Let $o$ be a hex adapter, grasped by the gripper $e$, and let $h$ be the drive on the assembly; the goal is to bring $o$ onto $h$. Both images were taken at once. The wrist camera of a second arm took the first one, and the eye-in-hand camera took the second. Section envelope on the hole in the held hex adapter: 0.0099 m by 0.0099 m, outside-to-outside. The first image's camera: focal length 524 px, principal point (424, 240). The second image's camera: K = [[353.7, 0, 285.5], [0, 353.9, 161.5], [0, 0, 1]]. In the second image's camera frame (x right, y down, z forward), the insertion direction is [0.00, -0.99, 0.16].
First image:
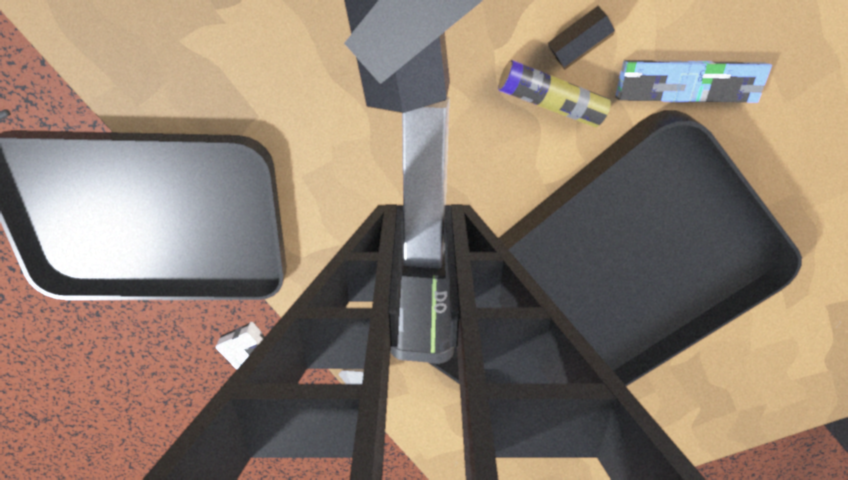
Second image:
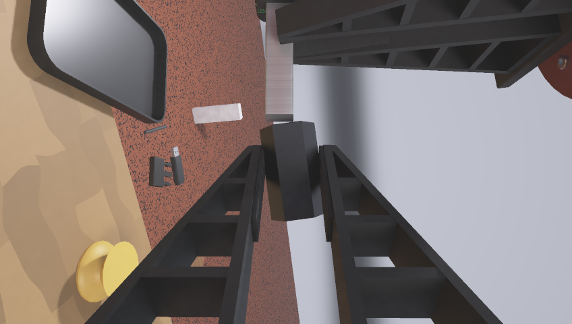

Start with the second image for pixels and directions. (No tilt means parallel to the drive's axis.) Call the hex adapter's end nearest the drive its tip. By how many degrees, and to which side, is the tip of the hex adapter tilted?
8° to the left
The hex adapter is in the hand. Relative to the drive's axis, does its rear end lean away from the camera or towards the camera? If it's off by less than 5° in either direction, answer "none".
Away
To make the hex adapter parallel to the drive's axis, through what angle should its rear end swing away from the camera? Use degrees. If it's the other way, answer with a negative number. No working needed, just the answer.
-7
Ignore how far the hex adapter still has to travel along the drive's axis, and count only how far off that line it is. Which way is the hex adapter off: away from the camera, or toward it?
away
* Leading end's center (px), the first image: (409, 95)
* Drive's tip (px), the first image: (426, 101)
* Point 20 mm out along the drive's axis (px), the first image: (427, 0)
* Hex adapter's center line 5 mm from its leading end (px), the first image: (405, 71)
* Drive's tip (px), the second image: (279, 118)
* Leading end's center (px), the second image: (286, 125)
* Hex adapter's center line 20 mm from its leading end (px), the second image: (294, 182)
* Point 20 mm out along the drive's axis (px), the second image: (279, 176)
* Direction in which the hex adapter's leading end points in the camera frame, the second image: [-0.13, -0.99, 0.03]
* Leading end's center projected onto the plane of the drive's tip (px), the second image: (286, 120)
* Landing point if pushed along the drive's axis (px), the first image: (409, 103)
